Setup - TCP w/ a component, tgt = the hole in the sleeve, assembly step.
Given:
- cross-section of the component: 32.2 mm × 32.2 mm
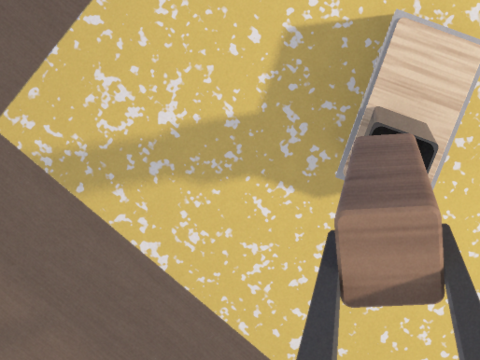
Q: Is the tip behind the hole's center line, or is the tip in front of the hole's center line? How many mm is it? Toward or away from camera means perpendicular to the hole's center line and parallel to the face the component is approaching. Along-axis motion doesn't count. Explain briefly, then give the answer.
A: Tip at [386, 163], hole at [395, 164]
Gap along the axis ≈ 3.3 mm
Pushed straight in, it lands at [386, 162]
Its miss has a component of 2.8 px toward the viewer
Scale that way ≈ 1.8 px/mm
Offset = 2.8 / 1.8 = 1.6 mm
Answer: 1.6 mm in front
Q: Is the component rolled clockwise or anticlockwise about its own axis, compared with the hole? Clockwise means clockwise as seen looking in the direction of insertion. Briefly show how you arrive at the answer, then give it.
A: Across its tip, its midline runs from [358, 165] to [414, 162]
Matched to the hole, that would run from [359, 154] to [412, 173]
So it's rolled about 24° anticlockwise
Answer: anticlockwise
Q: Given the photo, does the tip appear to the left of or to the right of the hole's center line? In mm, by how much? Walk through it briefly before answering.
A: Tip at [386, 163], hole at [395, 164]
Gap along the axis ≈ 3.3 mm
Pushed straight in, it lands at [386, 162]
Its miss has a component of 8.5 px to the left
Scale that way ≈ 1.86 px/mm
Offset = 8.5 / 1.86 = 4.6 mm
Answer: 4.6 mm left
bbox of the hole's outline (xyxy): [353, 123, 436, 203]
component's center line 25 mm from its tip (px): [386, 179]
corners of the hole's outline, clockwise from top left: [375, 123], [436, 145], [413, 203], [353, 182]
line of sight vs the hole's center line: 17°
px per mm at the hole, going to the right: 1.9
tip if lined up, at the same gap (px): [395, 166]
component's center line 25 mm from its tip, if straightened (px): [386, 179]
